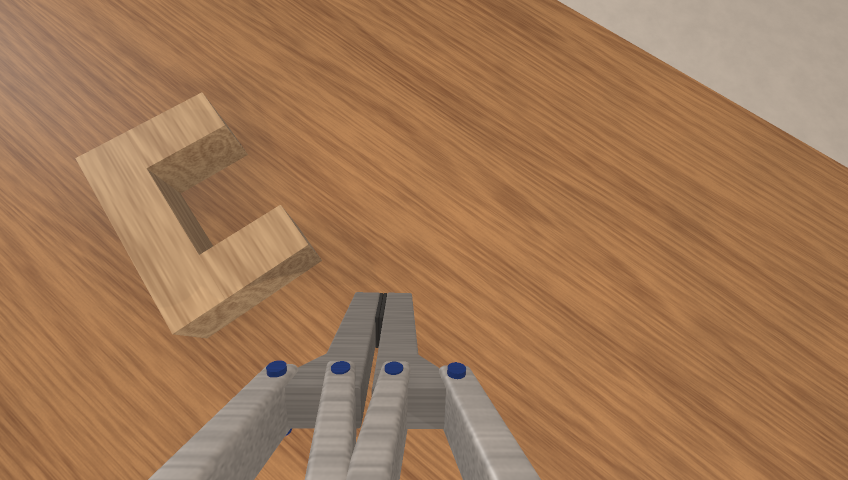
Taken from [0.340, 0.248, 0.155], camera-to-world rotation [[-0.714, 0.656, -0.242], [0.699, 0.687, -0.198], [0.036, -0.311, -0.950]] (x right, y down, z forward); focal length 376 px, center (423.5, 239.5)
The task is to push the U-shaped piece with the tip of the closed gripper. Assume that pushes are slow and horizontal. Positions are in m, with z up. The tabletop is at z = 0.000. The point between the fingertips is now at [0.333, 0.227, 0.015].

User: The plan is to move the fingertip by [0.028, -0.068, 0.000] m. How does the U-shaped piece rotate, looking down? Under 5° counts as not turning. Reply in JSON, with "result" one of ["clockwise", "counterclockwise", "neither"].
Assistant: {"result": "neither"}
